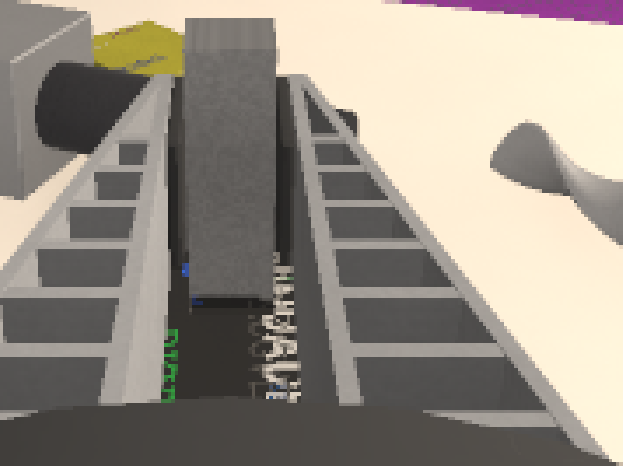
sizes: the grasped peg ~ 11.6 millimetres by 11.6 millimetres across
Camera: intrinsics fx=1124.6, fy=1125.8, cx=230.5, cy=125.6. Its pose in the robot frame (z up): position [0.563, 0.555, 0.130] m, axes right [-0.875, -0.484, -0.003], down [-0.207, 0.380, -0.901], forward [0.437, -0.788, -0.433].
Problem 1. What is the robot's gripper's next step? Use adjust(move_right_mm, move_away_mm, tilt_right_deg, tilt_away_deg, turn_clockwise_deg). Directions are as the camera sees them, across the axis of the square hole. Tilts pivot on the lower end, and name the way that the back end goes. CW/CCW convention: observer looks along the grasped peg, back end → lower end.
adjust(0.0, 0.0, 0, 0, 0)
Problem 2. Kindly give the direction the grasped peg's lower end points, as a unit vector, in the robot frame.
[0.00, 0.00, -1.00]
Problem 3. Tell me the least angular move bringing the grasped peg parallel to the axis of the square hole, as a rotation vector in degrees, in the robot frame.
[0, 0, 0]
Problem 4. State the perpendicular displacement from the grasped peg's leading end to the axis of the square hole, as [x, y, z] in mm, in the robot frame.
[0.0, 0.0, 0.0]
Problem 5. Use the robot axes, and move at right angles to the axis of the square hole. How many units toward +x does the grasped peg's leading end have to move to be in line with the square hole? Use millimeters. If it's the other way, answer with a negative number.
0.0
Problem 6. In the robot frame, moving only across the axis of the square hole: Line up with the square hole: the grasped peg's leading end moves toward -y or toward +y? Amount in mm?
0.0 mm
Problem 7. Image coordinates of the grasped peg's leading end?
(231,272)
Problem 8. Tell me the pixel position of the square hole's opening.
(232,290)
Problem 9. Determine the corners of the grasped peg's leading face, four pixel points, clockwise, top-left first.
(191,250), (271,250), (274,295), (189,295)
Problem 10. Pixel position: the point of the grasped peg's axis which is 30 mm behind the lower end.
(230,74)
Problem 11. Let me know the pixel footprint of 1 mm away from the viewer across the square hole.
4.0
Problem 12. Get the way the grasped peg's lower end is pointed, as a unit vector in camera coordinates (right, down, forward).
[0.01, 0.90, 0.43]
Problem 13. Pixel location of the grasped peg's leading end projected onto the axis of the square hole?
(232,272)
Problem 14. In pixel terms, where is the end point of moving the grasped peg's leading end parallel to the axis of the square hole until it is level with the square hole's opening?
(231,290)
